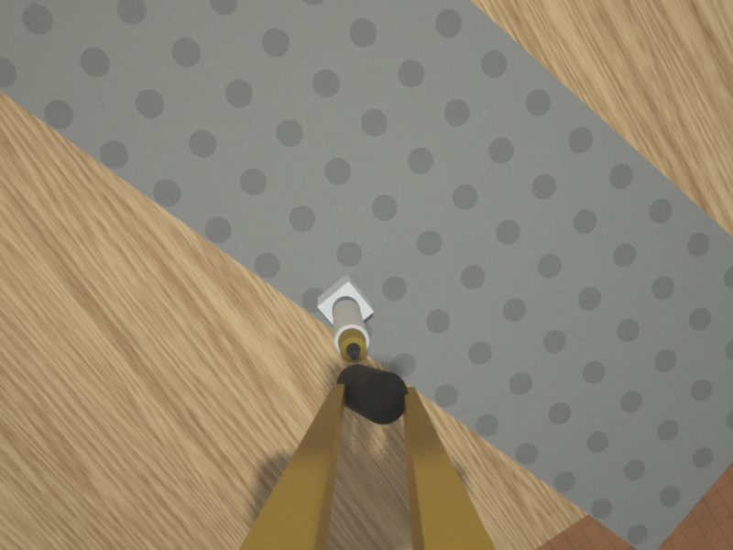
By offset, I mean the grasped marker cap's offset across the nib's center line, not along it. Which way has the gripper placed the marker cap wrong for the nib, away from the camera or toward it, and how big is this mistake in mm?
Away from the camera, 4.1 mm.
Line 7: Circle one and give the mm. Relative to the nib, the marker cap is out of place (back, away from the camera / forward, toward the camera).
Back, away from the camera, 4.1 mm
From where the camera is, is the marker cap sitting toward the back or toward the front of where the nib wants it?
back
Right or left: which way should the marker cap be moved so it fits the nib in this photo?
right
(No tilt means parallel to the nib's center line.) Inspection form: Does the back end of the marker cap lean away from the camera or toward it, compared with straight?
The back end leans 10.1° toward the camera.
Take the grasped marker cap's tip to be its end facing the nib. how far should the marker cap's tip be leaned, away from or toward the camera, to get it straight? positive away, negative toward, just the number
-10.1°
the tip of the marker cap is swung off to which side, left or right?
left
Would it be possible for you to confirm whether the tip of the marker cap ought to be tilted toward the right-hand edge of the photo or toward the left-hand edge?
It ought to be tilted toward the right-hand edge.
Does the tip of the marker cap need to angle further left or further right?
Further right
